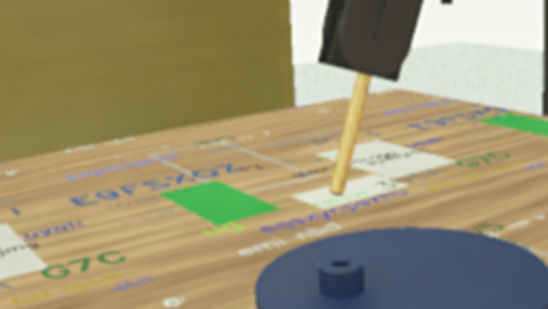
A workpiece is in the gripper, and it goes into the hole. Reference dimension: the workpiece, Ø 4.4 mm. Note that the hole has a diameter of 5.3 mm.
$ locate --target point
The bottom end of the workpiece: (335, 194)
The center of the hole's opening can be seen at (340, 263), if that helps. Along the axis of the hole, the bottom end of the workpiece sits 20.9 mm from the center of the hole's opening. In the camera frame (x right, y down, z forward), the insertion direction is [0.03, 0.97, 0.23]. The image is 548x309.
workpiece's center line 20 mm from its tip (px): (351, 126)
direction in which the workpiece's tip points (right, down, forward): [-0.23, 0.97, 0.07]
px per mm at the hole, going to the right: 3.4
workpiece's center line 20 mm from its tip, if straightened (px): (332, 126)
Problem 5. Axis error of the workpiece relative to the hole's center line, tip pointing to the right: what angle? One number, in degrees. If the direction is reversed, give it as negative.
-16
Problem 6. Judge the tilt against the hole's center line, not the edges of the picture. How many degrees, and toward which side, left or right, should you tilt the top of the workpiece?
16 degrees, left
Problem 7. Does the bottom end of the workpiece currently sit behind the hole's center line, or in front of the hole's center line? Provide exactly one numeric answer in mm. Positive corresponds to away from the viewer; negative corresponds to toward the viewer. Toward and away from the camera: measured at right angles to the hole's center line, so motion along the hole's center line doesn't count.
+1.1
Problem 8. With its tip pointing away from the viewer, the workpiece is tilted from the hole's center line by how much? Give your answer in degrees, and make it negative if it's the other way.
-9
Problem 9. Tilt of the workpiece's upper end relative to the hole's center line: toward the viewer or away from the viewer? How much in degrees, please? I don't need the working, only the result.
9° away
